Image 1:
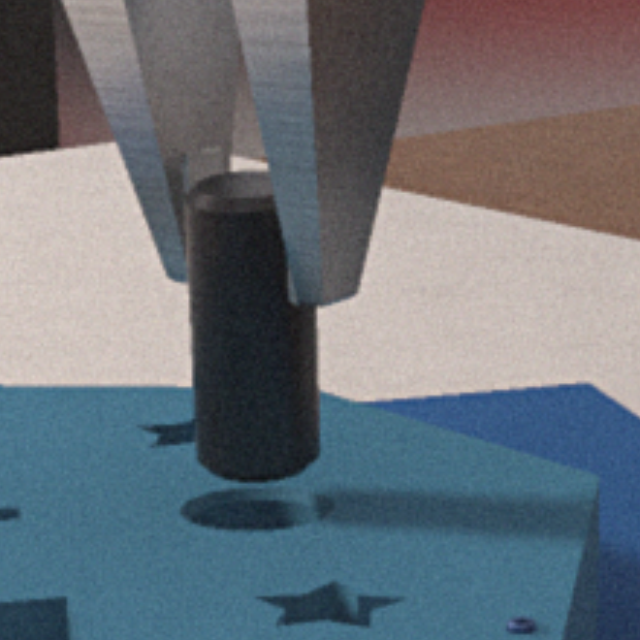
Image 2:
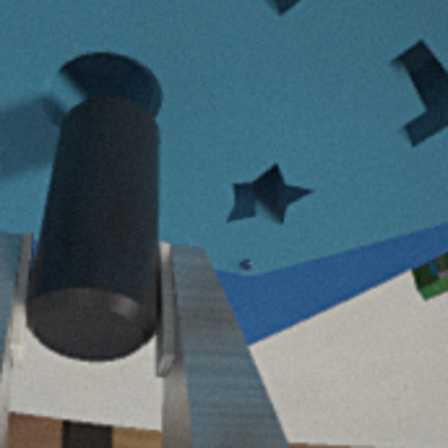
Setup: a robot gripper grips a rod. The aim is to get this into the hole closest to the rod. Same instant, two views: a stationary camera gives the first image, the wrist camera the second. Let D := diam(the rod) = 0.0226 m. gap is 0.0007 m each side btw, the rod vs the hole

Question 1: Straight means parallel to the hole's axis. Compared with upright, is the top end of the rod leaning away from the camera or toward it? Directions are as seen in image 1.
toward
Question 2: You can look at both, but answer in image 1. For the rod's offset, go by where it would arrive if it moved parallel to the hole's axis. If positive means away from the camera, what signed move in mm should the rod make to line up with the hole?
-3.9 mm
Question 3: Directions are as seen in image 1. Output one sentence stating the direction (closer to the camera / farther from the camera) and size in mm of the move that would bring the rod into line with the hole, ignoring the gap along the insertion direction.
Move it 3.9 mm closer to the camera.
